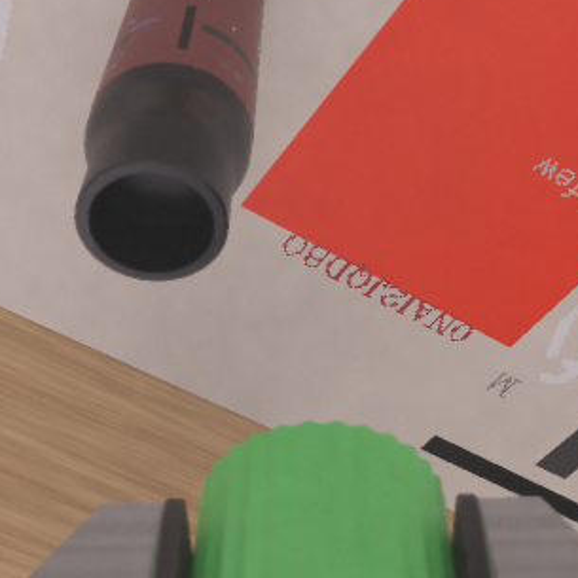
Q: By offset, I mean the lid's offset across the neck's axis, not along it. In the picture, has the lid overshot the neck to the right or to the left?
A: It has overshot to the right.
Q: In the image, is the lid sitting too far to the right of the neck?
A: Yes
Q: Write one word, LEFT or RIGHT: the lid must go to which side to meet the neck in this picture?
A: LEFT
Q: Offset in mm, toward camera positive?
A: -7.9 mm
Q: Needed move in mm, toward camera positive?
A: 7.9 mm
